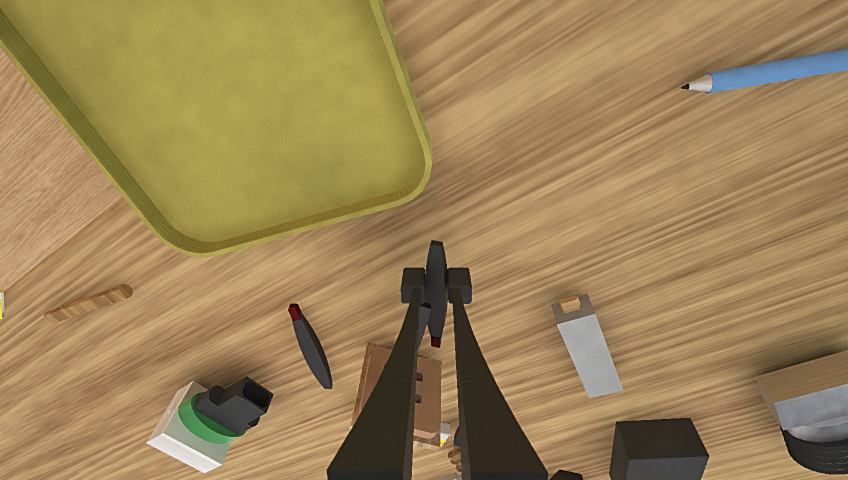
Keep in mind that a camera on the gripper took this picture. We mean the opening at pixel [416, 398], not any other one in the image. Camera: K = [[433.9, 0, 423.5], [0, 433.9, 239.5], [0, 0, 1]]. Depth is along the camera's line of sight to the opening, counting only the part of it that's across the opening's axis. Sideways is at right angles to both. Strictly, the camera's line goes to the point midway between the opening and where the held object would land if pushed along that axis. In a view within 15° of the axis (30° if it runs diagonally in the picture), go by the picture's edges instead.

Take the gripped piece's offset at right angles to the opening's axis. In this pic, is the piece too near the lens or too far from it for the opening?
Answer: Too far
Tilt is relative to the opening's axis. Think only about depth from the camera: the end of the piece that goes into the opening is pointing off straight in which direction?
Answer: Away from the camera
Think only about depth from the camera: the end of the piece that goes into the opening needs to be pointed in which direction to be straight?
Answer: Toward the camera
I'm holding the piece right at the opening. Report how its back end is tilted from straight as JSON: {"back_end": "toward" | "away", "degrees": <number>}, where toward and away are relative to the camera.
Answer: {"back_end": "toward", "degrees": 13}
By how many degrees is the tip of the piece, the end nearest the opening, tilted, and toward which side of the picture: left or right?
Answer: 16° to the right
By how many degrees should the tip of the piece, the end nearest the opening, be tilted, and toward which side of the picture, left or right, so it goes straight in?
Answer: 16° to the left
